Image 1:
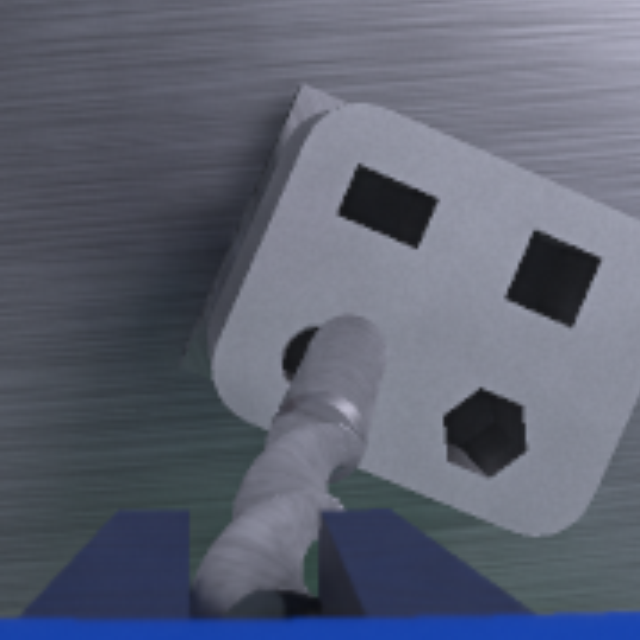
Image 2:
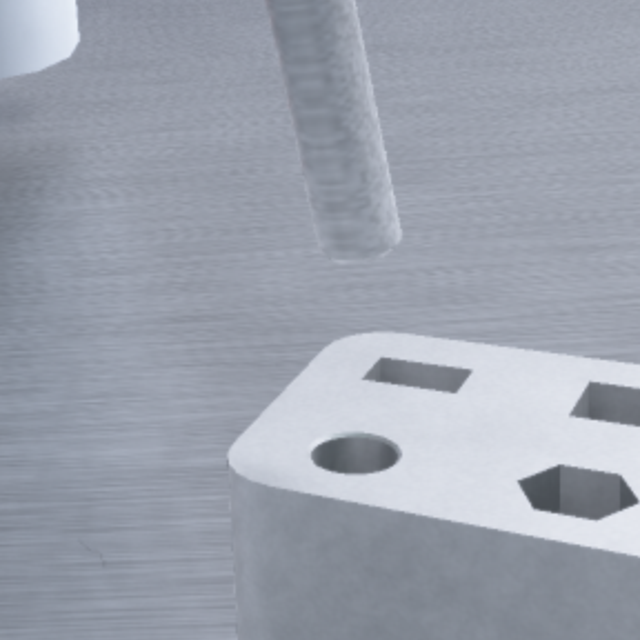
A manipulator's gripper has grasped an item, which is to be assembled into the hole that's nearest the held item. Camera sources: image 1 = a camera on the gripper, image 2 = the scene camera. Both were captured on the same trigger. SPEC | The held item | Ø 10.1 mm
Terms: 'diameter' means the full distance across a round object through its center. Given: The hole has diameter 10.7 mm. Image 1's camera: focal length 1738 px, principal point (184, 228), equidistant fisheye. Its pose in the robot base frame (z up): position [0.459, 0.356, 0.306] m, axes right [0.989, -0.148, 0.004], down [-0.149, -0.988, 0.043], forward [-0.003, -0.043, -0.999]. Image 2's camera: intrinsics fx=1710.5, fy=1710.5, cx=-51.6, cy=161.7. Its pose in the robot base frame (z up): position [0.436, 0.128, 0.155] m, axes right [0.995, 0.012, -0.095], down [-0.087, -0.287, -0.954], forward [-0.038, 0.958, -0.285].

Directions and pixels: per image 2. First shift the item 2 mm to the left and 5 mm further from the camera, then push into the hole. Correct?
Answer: Not yet. That move goes the wrong way. Swing the item's rear end 9° to the right and 5° further from the camera, pivoting on its leading end. Move the item 2 mm to the left and 5 mm nearer to the camera. Then guide it straight in.
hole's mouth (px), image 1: (319, 363)
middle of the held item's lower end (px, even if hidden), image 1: (349, 351)
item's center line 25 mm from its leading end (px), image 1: (335, 389)
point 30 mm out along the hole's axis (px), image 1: (338, 391)
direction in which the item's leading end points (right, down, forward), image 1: [0.16, -0.11, 0.98]
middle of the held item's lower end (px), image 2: (361, 249)
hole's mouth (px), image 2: (353, 452)
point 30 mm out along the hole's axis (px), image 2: (347, 226)
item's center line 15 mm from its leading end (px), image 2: (338, 137)
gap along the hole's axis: 25 mm
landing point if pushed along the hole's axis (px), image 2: (366, 435)
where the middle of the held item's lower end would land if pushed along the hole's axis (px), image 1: (332, 331)
